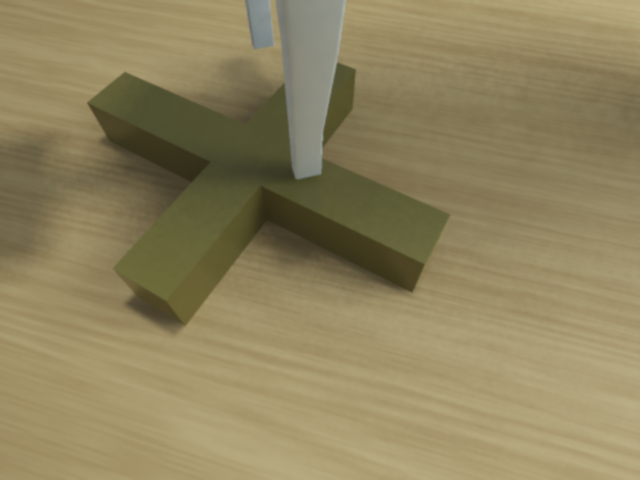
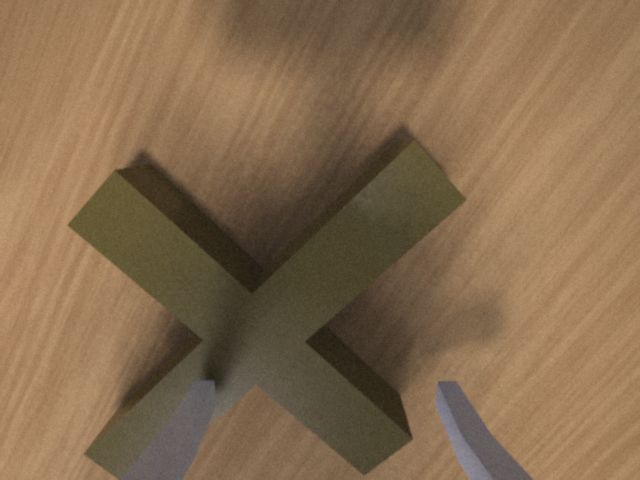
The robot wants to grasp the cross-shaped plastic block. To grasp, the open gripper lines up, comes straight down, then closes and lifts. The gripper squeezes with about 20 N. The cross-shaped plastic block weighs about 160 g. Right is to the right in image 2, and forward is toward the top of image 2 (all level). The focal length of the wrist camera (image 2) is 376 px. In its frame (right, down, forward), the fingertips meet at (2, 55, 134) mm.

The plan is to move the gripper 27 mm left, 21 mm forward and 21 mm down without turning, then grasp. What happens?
It's held firmly, and lifts cleanly.

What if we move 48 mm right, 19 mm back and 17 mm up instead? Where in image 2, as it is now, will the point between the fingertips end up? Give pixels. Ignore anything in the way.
(472, 478)

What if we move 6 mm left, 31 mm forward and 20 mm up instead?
(304, 347)

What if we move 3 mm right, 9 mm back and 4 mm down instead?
(333, 406)
